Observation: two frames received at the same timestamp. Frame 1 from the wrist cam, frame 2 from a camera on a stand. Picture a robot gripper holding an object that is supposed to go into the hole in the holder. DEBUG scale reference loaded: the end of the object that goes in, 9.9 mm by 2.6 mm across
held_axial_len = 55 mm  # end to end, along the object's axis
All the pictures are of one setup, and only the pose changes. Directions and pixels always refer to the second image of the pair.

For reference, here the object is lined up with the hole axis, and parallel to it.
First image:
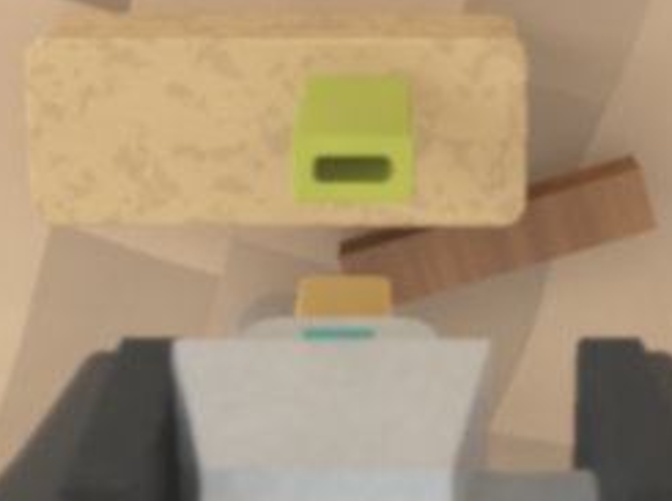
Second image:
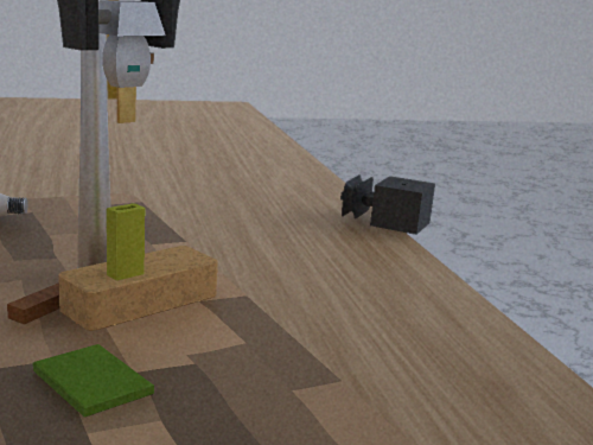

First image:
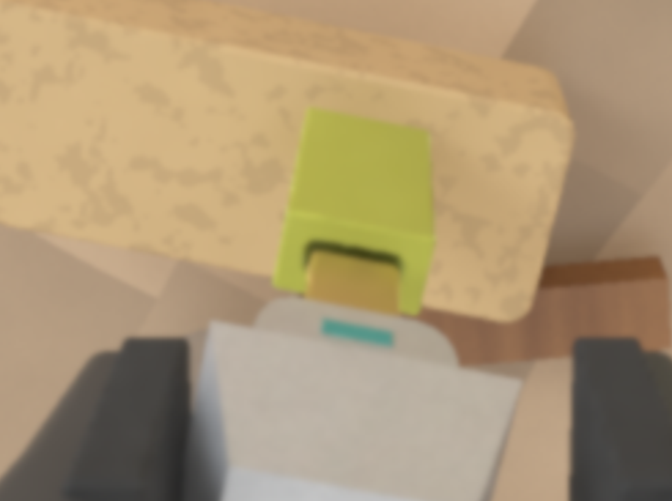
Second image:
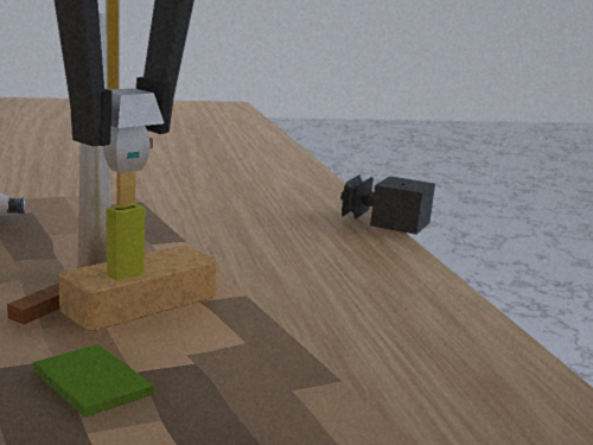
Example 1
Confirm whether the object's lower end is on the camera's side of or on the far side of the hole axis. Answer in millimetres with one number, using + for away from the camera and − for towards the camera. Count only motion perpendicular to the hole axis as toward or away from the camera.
-0.3
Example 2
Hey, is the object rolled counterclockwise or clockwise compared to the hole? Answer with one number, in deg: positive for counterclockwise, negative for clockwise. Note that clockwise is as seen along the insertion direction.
0
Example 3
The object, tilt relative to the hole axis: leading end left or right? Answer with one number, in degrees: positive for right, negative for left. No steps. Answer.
0
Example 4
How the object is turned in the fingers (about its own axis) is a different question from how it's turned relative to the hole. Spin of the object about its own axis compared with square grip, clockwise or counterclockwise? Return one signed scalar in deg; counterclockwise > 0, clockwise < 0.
-12
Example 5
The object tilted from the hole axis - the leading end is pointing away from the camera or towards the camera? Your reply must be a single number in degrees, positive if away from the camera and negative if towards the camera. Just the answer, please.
0
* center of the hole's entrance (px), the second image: [125, 207]

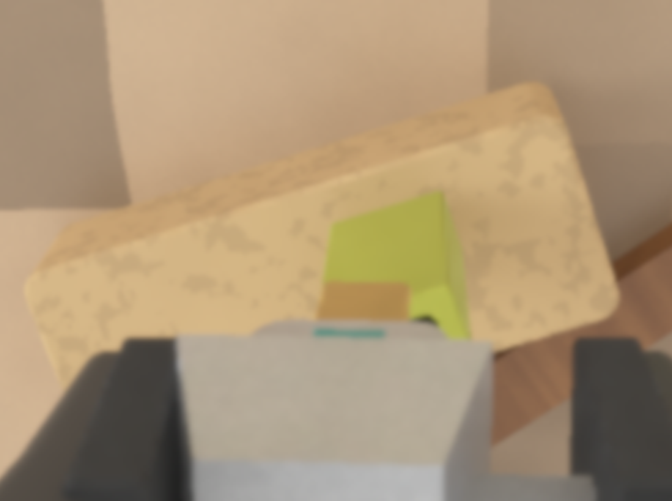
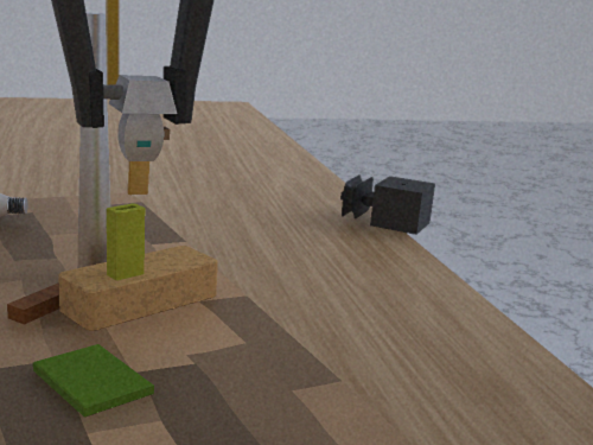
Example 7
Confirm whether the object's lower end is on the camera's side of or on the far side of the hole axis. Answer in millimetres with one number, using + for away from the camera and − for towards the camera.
-9.0
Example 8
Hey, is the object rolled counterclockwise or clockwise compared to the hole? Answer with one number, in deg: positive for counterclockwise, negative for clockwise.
-18
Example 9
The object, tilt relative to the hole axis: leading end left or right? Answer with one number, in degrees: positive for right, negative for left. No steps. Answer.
-2
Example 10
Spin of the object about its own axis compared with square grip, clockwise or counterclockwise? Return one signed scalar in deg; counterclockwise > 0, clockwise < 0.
0
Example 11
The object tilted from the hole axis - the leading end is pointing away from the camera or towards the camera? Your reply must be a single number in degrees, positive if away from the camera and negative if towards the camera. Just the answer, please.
0
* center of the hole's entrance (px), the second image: [125, 207]

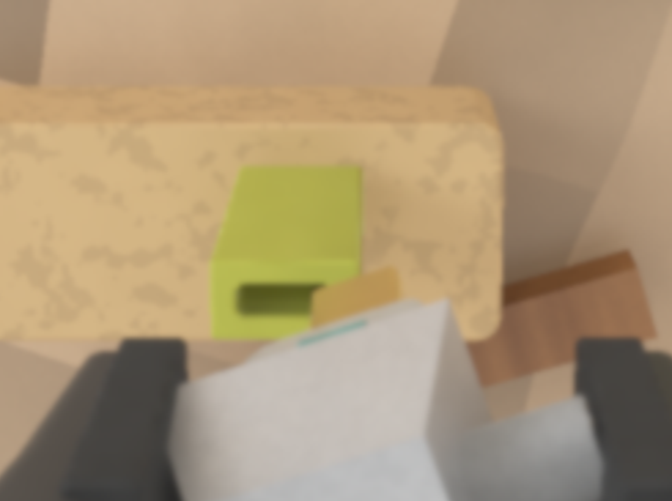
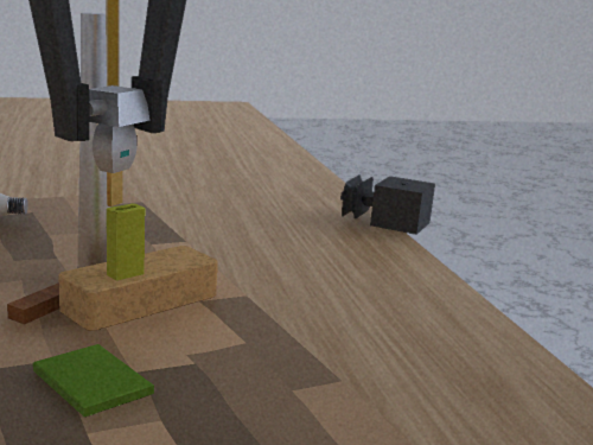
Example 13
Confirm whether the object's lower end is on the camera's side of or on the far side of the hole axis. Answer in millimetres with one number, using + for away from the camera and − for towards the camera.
-7.3
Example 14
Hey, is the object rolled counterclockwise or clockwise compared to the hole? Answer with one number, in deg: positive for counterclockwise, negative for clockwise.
+19
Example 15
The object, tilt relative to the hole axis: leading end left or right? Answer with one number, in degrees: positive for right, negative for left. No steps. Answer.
0
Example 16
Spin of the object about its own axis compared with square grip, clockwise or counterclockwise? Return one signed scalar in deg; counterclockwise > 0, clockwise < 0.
+19
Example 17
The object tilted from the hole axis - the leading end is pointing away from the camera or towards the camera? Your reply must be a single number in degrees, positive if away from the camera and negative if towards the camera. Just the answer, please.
0
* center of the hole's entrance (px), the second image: [125, 207]
